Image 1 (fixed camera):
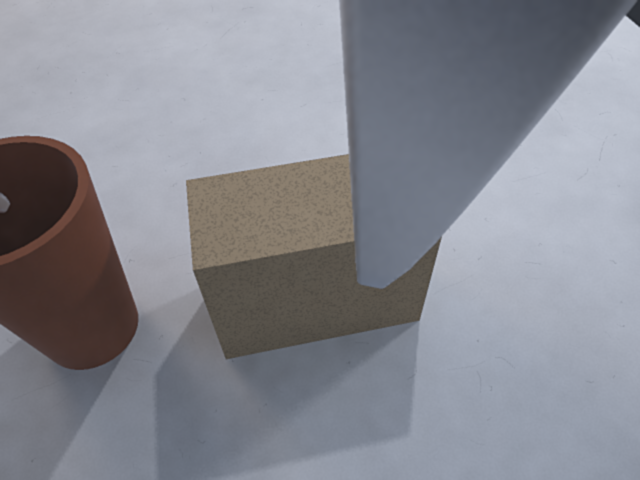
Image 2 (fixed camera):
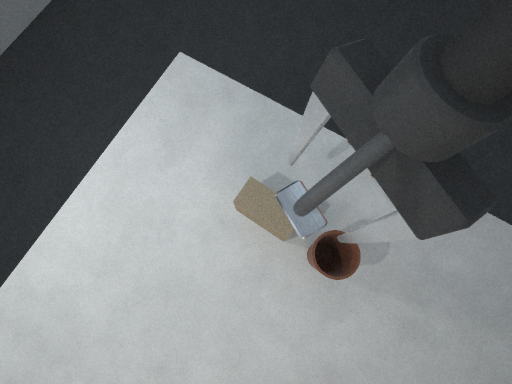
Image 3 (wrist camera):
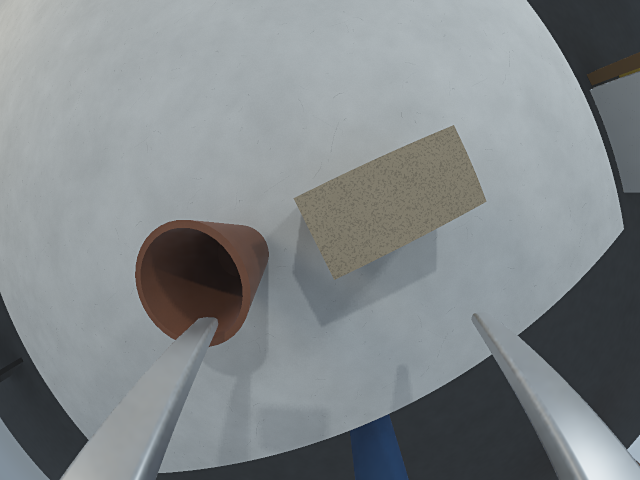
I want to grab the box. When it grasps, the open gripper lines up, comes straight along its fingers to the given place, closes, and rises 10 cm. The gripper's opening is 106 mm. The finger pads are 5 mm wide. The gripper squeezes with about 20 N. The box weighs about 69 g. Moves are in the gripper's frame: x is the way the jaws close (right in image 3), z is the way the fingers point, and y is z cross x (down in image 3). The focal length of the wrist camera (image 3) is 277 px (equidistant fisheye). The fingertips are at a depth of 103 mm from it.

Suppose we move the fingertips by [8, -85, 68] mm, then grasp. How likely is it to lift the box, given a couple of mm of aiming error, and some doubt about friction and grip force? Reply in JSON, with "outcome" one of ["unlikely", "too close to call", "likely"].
{"outcome": "unlikely"}

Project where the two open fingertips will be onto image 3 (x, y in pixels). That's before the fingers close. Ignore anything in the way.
[257, 107] and [448, 113]

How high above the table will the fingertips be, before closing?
57 mm
